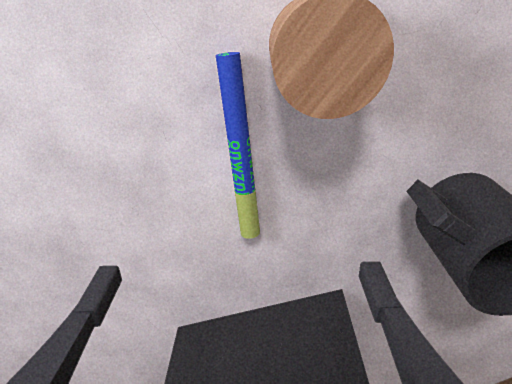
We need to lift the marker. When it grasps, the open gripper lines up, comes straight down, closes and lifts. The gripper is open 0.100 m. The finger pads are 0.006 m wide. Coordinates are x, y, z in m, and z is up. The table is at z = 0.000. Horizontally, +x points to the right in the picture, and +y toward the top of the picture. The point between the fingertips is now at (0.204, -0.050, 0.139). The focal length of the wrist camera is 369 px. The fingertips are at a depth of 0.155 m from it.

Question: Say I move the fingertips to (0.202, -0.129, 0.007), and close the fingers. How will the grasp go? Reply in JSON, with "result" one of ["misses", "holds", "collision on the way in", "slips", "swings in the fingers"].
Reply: {"result": "misses"}
